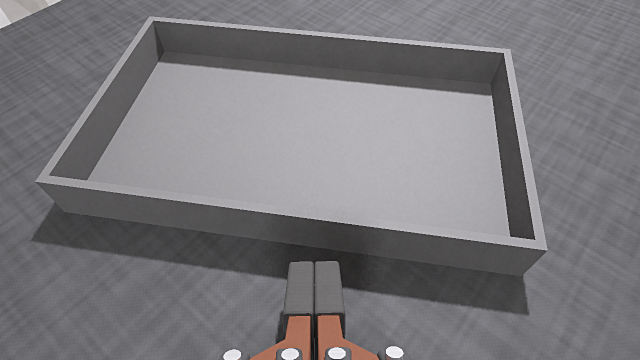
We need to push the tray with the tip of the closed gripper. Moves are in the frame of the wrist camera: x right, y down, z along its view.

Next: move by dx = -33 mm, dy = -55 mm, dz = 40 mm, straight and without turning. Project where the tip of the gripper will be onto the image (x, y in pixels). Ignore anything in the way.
(248, 153)

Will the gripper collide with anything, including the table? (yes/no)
yes
